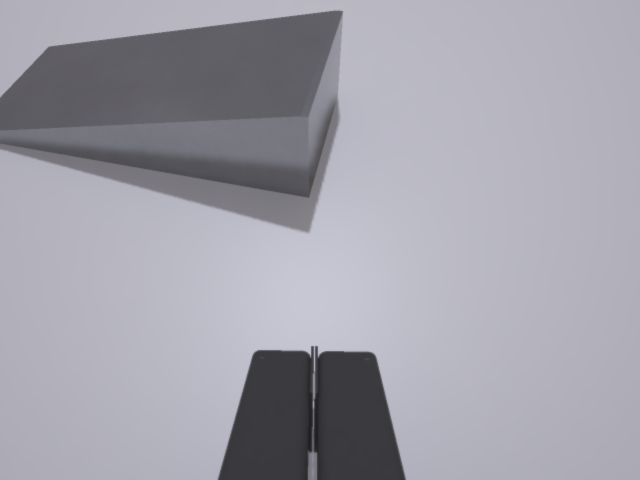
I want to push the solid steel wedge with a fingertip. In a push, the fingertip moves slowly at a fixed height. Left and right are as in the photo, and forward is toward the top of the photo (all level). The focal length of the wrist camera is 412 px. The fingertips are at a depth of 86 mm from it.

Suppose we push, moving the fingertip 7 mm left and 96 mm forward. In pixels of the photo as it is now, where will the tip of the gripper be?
[295, 79]

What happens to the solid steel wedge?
It slides, and turns counterclockwise by about 30° (seen from above).

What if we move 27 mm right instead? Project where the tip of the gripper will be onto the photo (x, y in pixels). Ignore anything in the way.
[440, 373]

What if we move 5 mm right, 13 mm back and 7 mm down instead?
[338, 447]
